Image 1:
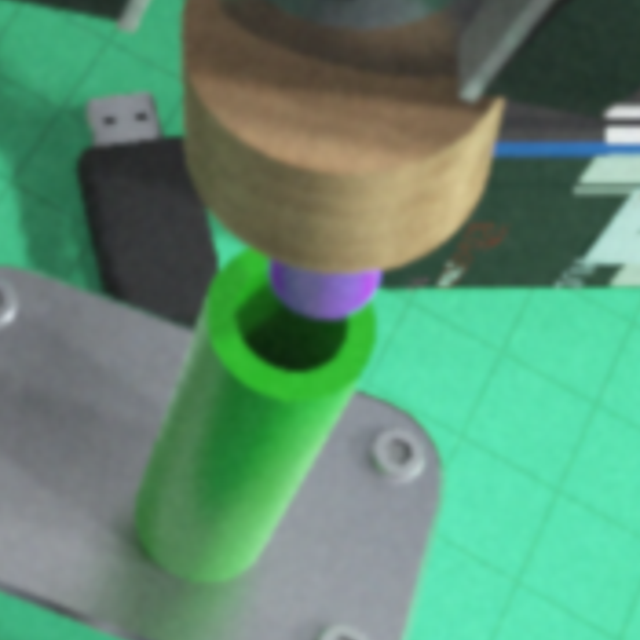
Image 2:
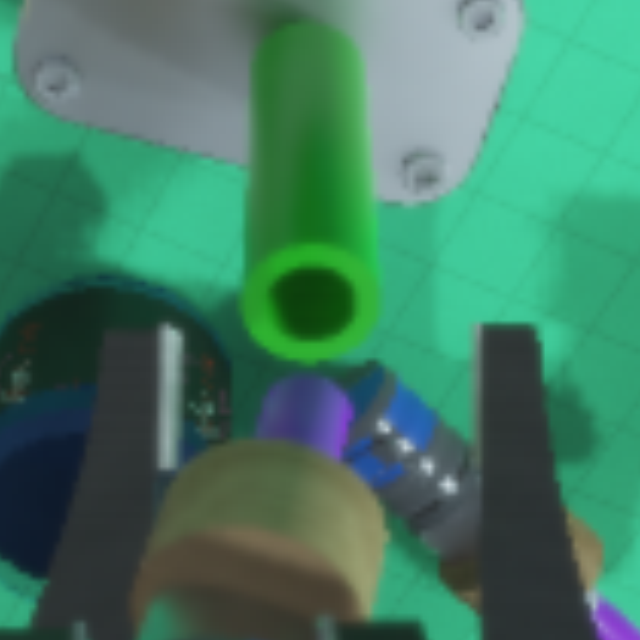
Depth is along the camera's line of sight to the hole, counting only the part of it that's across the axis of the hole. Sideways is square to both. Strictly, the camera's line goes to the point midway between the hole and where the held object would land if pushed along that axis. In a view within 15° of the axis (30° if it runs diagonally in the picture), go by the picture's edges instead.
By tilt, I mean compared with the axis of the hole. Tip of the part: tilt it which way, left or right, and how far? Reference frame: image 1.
9° to the left

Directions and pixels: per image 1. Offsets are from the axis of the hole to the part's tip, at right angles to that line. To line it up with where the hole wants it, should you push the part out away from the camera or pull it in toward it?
Push out

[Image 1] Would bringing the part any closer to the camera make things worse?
Yes
